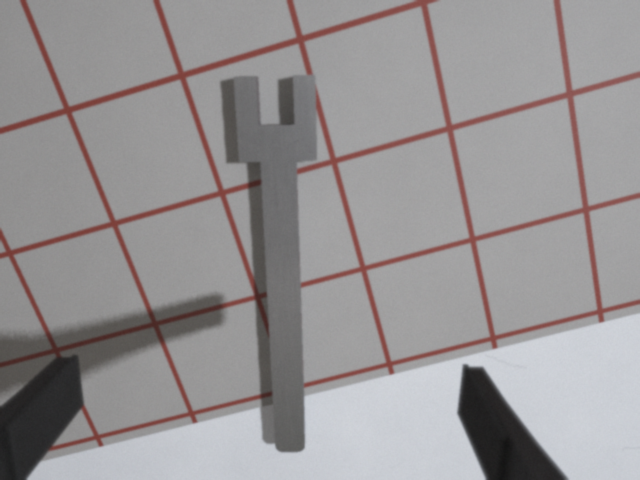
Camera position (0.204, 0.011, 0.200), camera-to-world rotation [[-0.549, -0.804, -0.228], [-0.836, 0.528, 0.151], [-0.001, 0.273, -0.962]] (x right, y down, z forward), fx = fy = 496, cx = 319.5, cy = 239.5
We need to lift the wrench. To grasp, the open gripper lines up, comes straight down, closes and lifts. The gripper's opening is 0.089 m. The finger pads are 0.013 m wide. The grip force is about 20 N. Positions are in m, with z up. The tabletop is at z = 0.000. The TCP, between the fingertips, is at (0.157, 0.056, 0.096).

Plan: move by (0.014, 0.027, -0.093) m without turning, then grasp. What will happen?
It's held firmly, and lifts cleanly.

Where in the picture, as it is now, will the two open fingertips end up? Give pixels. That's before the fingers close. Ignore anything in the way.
(112, 264) and (325, 269)
